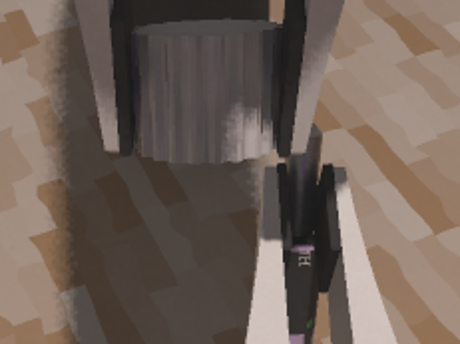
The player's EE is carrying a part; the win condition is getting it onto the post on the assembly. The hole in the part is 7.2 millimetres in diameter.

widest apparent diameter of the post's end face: 20 px
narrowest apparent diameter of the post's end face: 4 px
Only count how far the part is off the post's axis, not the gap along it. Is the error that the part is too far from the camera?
No
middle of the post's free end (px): [305, 124]
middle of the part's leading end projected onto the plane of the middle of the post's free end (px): [206, 160]
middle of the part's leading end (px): [206, 146]
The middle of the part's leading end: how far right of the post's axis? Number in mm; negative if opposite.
-16.8
